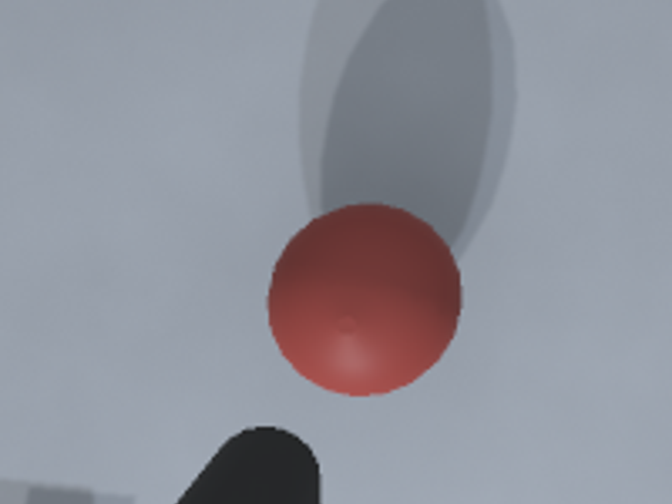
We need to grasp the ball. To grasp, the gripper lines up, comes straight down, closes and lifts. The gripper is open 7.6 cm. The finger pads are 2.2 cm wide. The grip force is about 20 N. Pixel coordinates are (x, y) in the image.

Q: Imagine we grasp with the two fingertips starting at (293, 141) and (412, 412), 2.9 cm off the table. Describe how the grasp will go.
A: It's held firmly, and lifts cleanly.
